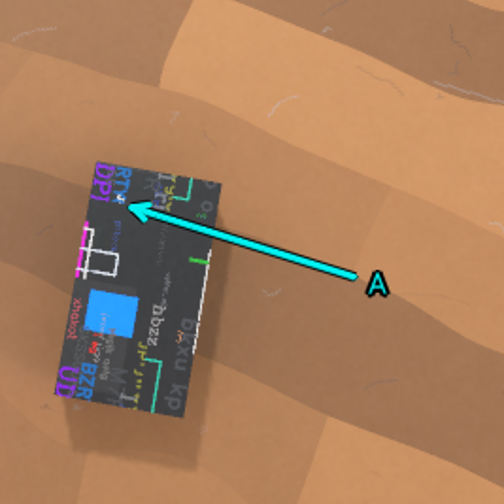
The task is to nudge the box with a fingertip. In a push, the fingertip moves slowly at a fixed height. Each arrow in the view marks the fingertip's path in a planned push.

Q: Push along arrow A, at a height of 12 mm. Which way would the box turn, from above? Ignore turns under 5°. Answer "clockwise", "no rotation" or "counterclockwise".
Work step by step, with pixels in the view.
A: The push goes from [354, 276] to [132, 207].
In the view, it goes mostly left.
The center of mass is at [137, 286].
The push's line passes above the center of mass.
Pushing left, above the center of mass, turns it counterclockwise.
Answer: counterclockwise
